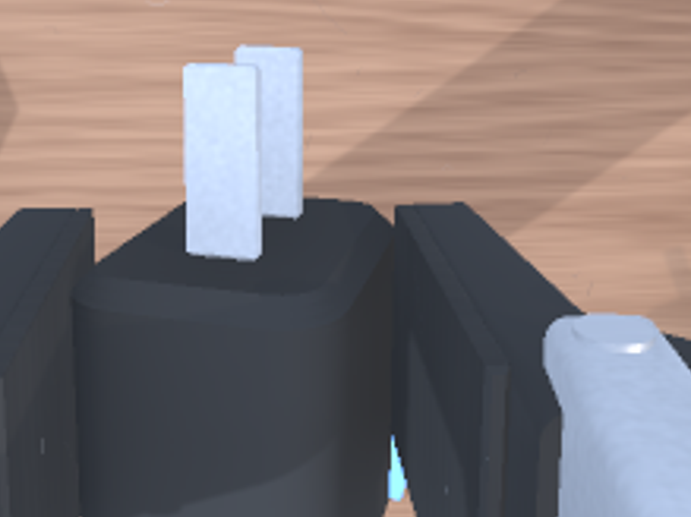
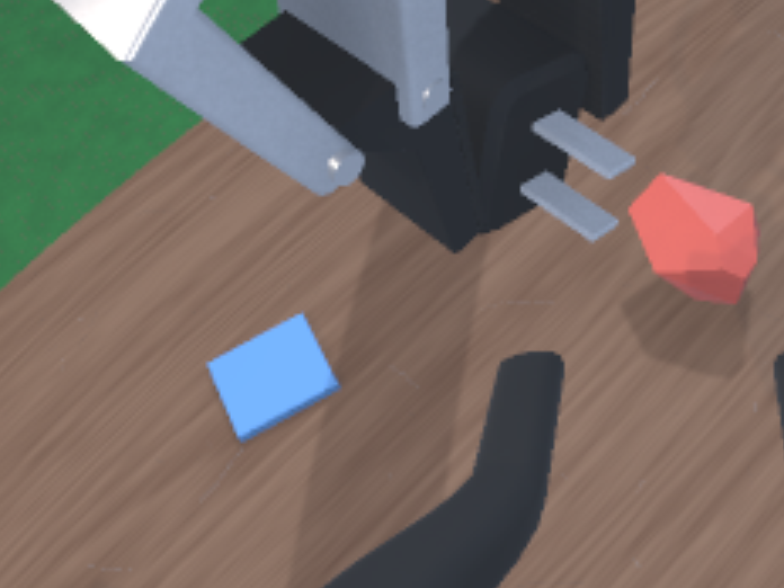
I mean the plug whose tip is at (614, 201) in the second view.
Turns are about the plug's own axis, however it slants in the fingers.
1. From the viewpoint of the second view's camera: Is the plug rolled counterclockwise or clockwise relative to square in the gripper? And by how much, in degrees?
19° clockwise

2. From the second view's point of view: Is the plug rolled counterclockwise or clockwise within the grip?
Clockwise

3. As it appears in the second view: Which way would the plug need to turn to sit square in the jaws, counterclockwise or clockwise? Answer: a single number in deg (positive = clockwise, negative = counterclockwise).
-19

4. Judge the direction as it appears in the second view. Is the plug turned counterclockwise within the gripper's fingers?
No
